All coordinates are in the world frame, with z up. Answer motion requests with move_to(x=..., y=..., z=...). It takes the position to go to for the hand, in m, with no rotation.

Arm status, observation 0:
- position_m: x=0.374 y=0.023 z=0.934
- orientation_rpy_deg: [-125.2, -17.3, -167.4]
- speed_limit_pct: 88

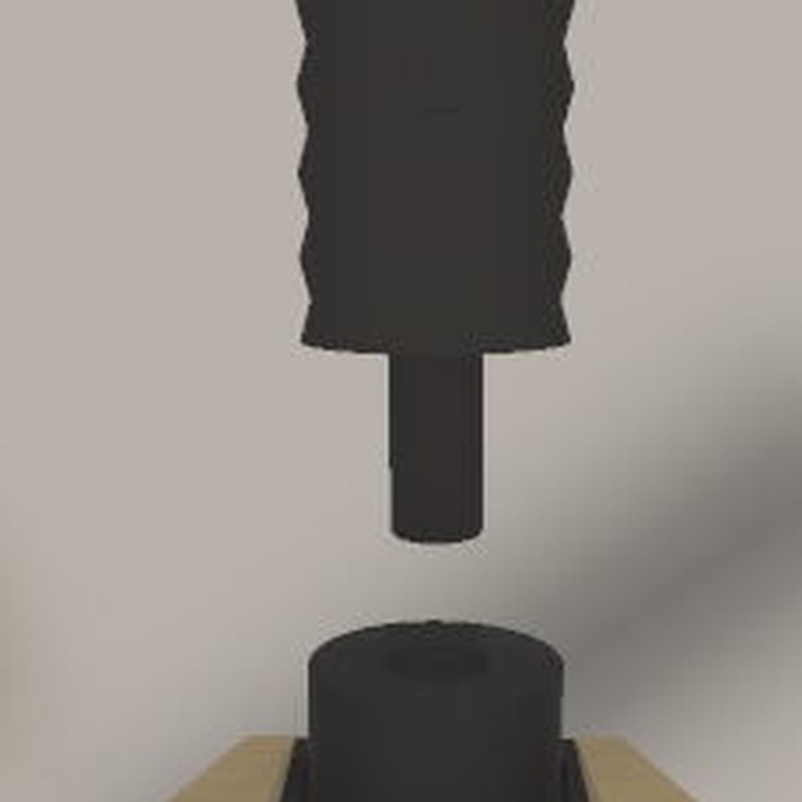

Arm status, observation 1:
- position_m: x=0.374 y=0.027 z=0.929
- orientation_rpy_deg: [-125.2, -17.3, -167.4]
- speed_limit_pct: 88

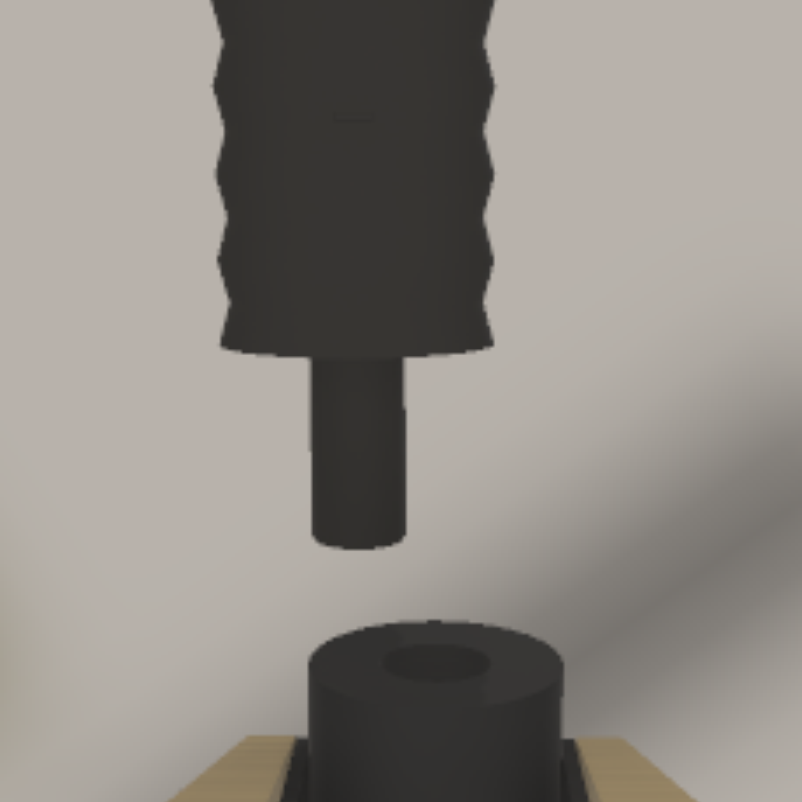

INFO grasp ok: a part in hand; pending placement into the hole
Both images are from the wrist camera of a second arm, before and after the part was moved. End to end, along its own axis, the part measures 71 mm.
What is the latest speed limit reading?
88%

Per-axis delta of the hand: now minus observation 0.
x=0.000 y=0.004 z=-0.005
